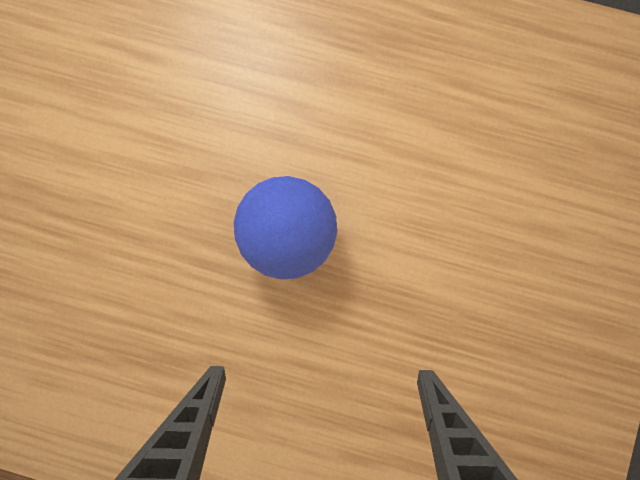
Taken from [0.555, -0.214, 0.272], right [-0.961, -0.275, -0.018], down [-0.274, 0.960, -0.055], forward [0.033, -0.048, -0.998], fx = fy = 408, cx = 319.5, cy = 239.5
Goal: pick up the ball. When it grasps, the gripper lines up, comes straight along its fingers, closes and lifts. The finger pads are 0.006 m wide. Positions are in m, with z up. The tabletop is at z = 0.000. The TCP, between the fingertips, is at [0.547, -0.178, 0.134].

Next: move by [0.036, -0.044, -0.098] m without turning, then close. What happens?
It's held firmly, and lifts cleanly.

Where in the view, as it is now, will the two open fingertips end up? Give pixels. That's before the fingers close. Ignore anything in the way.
[230, 236] and [340, 237]

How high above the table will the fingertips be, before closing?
0.036 m
